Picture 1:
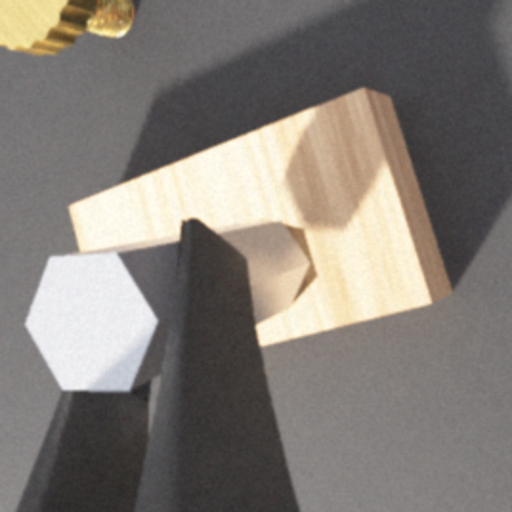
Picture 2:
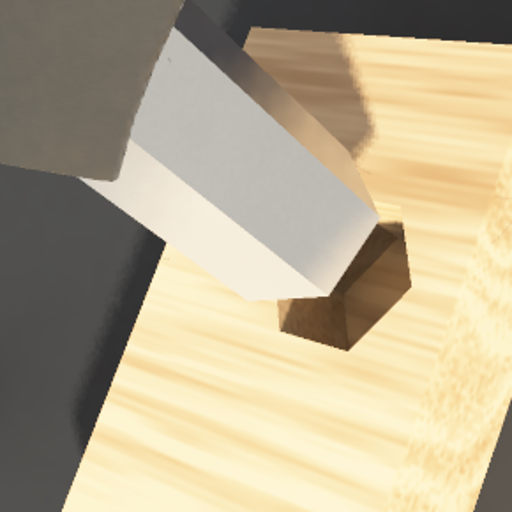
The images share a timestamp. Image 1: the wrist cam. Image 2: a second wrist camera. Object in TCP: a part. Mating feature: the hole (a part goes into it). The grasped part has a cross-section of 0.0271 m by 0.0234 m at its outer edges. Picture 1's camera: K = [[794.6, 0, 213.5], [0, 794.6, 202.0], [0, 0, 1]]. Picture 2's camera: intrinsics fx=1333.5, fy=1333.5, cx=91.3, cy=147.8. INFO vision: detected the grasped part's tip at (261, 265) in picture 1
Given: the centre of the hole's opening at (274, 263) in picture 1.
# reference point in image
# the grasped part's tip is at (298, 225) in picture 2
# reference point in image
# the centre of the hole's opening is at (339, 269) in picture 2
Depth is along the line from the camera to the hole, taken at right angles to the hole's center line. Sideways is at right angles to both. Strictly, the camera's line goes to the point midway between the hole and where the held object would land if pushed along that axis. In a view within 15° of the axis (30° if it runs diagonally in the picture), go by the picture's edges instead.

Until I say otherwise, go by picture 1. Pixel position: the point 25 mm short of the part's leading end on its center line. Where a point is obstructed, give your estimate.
(224, 277)
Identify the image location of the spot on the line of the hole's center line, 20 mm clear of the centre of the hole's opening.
(240, 270)
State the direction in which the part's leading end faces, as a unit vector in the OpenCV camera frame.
[0.41, -0.05, 0.91]
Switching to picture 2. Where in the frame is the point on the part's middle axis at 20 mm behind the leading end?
(226, 165)
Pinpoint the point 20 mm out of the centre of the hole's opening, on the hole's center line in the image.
(262, 223)
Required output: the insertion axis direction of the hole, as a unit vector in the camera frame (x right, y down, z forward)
[0.67, 0.39, 0.63]
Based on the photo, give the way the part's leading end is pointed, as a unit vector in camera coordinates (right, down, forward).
[0.60, 0.46, 0.66]
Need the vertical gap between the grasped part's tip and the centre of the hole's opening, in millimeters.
12.7 mm
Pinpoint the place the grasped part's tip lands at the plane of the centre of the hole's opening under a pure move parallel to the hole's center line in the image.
(345, 254)
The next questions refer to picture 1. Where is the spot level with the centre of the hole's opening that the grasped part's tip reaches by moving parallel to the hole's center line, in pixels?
(281, 261)
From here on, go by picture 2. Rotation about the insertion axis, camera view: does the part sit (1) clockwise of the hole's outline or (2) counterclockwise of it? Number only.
2
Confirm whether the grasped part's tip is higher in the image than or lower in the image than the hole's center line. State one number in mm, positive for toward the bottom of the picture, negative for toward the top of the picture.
-2.4
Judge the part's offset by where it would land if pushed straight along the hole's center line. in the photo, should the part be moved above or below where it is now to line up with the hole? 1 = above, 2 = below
2
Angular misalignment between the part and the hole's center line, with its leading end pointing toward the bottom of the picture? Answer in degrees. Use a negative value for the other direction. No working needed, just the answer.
5
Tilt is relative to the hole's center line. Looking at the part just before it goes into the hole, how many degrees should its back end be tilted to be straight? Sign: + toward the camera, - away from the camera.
-2°
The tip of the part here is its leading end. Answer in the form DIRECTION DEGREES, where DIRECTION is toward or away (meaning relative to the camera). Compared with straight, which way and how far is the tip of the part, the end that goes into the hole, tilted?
away 2
